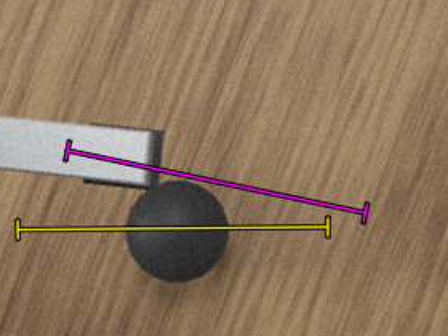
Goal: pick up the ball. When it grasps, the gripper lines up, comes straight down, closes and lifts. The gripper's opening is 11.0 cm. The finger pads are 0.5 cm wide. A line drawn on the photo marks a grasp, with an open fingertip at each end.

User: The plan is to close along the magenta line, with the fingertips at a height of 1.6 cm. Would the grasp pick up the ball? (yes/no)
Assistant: no
